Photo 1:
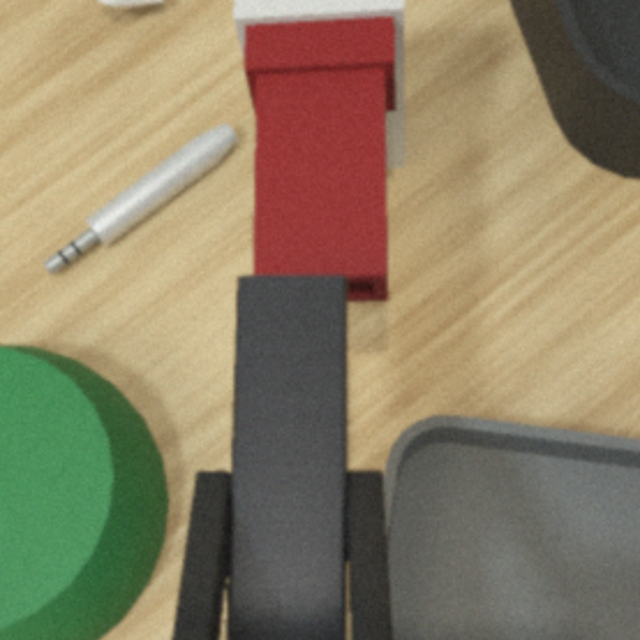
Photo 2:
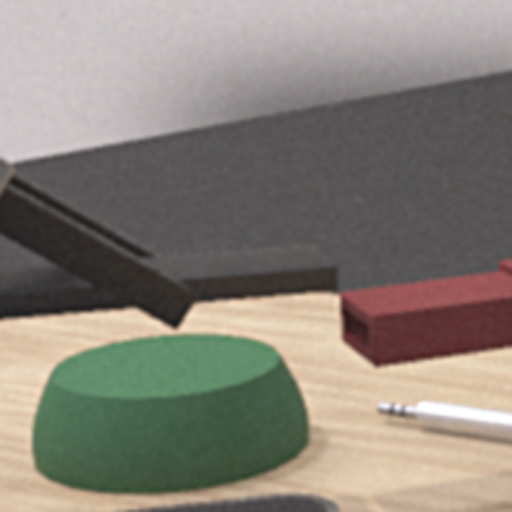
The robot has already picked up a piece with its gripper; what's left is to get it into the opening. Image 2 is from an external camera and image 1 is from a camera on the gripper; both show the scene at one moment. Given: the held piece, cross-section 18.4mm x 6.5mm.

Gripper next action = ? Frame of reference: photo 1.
Tilt the piece's rear end 2° further from the camera, pivoting on its tip. Roll it 4° anticlockwise, as seen from its rear end. Shift the piece 5 mm to the right and 14 mm further from the camera. Then push it straight in.
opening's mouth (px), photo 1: (322, 290)
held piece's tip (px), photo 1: (292, 284)
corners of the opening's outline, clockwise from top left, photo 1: (269, 284), (373, 281), (374, 296), (273, 300)
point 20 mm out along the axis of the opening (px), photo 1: (322, 396)
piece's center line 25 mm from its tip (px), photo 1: (290, 425)
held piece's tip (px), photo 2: (325, 267)
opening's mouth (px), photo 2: (355, 329)
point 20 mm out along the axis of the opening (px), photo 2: (270, 341)
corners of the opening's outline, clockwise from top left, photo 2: (342, 306), (368, 324), (370, 354), (344, 334)
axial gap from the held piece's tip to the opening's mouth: 5 mm
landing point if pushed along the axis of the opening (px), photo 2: (347, 265)
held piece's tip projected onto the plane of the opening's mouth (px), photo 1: (292, 256)
